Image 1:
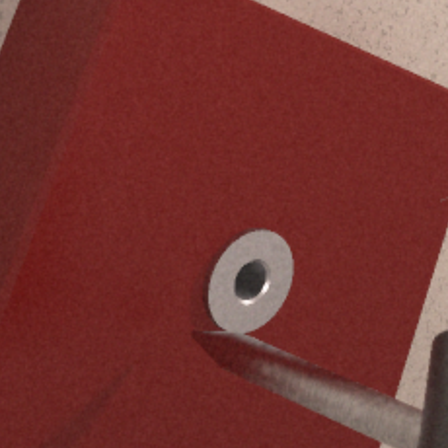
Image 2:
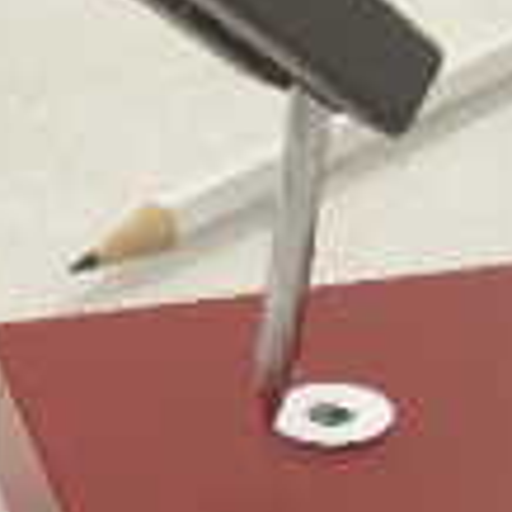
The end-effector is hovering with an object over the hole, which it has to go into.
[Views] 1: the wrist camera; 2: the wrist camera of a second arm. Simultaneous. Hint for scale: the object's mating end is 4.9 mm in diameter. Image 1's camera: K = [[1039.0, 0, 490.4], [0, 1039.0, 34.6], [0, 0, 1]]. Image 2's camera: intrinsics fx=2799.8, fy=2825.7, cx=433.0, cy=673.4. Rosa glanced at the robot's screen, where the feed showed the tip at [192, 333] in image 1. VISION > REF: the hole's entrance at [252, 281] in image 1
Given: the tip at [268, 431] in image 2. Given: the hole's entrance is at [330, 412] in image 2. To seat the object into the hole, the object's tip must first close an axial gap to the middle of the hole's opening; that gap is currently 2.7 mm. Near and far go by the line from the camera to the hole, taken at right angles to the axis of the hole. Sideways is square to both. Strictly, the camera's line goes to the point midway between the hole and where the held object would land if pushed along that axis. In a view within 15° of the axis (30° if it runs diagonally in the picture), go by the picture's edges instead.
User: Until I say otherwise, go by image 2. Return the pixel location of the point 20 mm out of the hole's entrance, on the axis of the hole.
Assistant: [331, 254]

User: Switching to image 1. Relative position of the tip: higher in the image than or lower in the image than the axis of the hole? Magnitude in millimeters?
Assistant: Lower, 9.3 mm

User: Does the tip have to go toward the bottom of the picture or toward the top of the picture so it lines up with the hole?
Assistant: Up

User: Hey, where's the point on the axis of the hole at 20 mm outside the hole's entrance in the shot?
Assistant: [350, 324]

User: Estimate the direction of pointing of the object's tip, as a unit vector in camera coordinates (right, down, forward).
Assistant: [-0.84, -0.16, 0.52]

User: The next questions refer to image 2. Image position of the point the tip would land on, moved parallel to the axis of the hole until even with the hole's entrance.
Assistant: [268, 452]

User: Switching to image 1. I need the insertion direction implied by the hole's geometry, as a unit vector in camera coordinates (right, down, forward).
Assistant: [-0.77, -0.13, 0.63]

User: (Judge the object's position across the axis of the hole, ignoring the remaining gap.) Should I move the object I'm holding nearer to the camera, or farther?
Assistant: I should move it farther.

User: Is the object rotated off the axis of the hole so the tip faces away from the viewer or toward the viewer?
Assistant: Toward

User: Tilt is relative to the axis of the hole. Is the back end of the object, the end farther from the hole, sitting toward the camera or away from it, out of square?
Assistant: Away from it

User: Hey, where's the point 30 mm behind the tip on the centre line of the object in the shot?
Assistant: [372, 413]

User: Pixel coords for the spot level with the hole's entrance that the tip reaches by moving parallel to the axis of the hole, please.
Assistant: [180, 326]

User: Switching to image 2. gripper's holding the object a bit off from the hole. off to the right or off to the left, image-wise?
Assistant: to the left

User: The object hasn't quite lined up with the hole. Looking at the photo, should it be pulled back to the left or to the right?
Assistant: It should be pulled back to the right.
